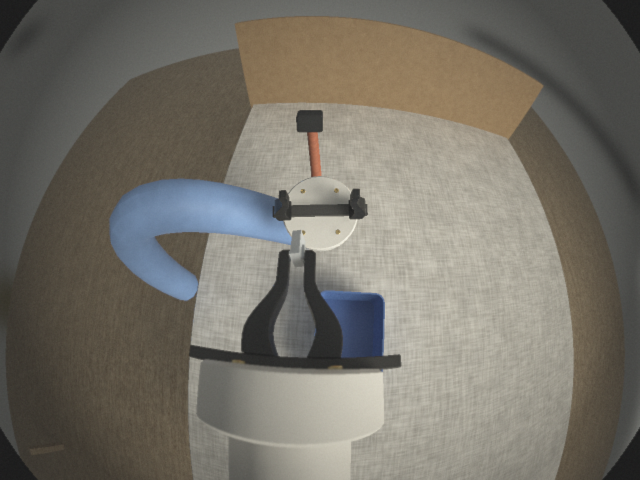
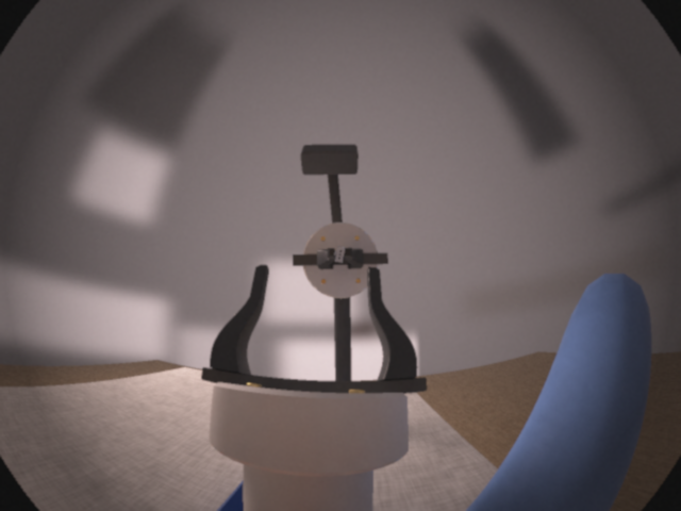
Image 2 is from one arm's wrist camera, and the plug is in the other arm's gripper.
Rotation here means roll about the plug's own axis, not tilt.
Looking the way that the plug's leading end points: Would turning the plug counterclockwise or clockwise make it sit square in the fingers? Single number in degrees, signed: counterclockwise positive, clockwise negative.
-12
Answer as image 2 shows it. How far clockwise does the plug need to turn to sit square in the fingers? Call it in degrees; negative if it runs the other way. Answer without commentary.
-12
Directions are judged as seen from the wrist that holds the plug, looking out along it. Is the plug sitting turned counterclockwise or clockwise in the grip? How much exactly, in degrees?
Counterclockwise, 12°
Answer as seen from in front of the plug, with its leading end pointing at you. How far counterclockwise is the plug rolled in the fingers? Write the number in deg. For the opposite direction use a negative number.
-12
